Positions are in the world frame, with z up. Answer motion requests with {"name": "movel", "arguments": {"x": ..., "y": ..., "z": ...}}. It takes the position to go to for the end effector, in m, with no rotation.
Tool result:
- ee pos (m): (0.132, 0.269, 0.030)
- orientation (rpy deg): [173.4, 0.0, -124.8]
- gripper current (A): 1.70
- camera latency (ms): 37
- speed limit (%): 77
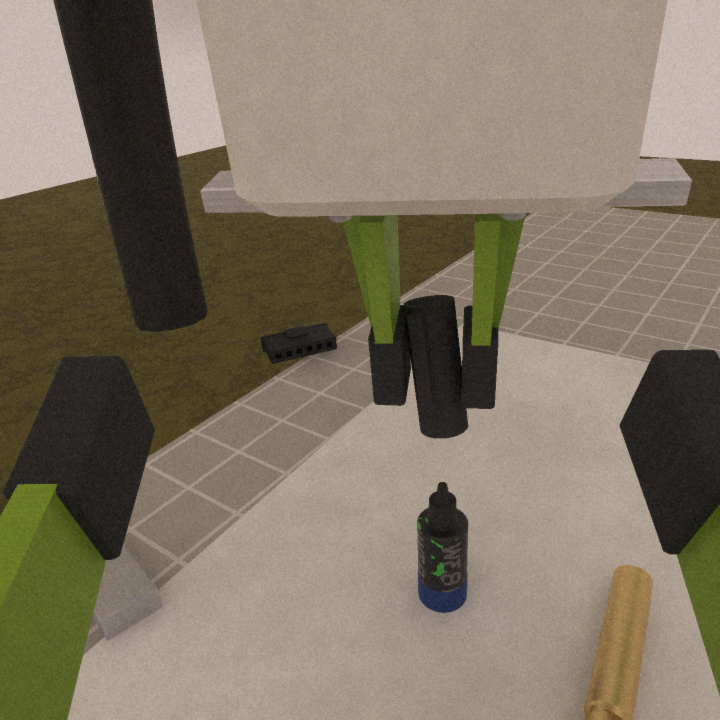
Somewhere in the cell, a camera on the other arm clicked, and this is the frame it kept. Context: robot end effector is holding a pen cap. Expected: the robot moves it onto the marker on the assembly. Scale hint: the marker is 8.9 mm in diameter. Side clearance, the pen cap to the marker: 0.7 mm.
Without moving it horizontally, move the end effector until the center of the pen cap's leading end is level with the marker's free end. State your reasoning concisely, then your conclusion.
Now at (0.132, 0.269, 0.030)
Move by (0.000, 0.000, -0.017)
x: 0.132 + 0.000 = 0.132
y: 0.269 + 0.000 = 0.269
z: 0.030 - 0.017 = 0.013
=> {"name": "movel", "arguments": {"x": 0.132, "y": 0.269, "z": 0.013}}
